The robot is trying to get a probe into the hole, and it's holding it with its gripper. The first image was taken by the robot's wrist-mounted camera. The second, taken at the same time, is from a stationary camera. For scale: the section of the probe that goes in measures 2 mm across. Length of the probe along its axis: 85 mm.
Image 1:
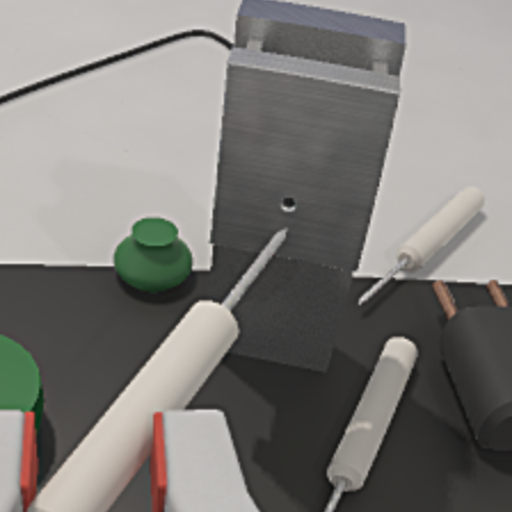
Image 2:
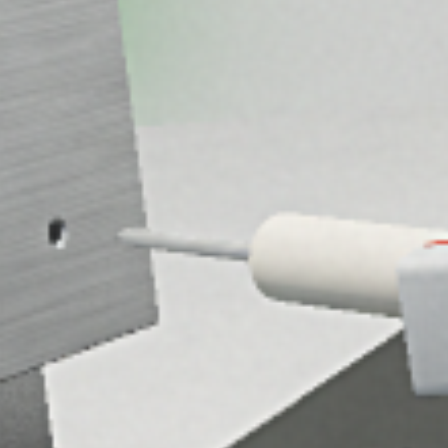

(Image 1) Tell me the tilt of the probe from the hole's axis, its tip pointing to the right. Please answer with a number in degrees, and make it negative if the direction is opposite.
17.2
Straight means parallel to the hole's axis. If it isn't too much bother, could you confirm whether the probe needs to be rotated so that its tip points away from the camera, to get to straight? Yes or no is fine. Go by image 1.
Yes
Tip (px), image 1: (286, 228)
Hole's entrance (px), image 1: (288, 204)
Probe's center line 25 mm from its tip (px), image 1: (232, 299)
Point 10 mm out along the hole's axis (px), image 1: (283, 231)
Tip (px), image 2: (114, 235)
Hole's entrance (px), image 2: (57, 232)
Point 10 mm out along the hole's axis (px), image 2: (124, 231)
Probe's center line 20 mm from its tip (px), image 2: (217, 248)
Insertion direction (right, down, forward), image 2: [-0.84, 0.04, 0.55]
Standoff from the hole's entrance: 8 mm
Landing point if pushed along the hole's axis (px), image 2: (61, 236)
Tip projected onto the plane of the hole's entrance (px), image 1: (290, 206)
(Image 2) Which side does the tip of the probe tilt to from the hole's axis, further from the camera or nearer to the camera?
Further
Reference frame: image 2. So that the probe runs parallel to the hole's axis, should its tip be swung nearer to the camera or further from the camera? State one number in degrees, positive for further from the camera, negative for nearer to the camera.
-16.7
